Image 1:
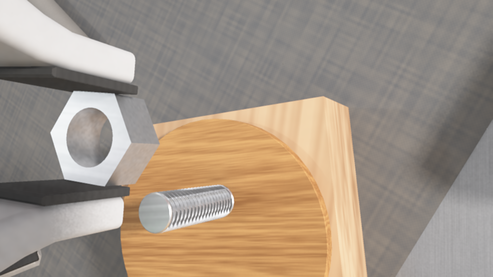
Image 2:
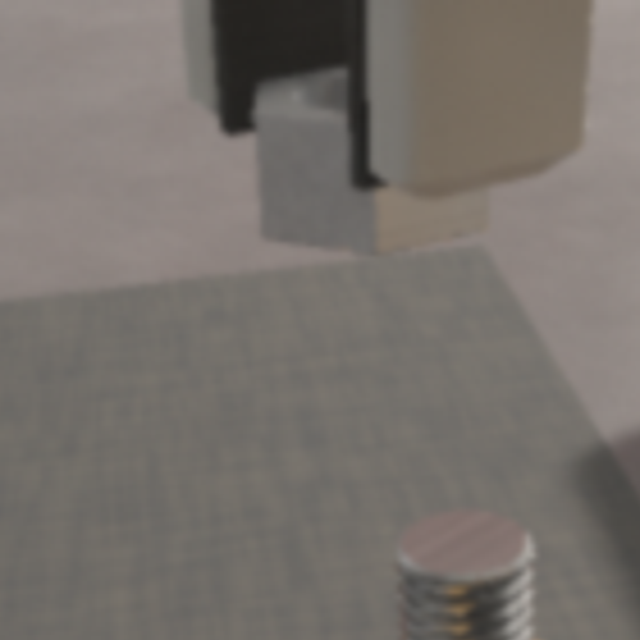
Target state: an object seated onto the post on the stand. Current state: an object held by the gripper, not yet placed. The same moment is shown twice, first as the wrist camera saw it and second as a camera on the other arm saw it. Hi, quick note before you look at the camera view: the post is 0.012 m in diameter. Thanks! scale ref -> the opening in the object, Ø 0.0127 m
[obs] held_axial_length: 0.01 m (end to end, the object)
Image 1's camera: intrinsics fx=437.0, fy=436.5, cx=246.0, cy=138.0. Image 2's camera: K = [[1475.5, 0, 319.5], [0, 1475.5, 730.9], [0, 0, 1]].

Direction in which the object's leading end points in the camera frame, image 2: [0.04, 0.81, 0.59]
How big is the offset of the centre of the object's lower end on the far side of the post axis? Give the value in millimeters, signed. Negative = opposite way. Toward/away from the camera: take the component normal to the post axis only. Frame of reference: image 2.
20.0
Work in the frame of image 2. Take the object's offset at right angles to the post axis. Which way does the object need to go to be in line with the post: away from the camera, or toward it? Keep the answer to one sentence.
It needs to go toward the camera.
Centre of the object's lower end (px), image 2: [373, 216]
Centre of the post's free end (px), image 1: [154, 213]
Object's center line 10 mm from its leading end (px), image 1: [89, 137]
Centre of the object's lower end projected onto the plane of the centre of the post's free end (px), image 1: [175, 142]
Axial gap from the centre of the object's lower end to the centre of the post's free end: 21.6 mm
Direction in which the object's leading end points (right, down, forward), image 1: [0.40, 0.04, 0.92]
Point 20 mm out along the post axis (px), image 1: [101, 222]
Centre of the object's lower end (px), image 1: [121, 139]
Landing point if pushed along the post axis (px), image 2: [384, 439]
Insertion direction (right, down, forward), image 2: [0.07, 0.79, 0.61]
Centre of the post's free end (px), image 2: [463, 541]
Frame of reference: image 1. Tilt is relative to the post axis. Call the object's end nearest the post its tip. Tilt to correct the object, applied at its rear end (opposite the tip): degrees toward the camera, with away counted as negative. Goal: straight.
-3°
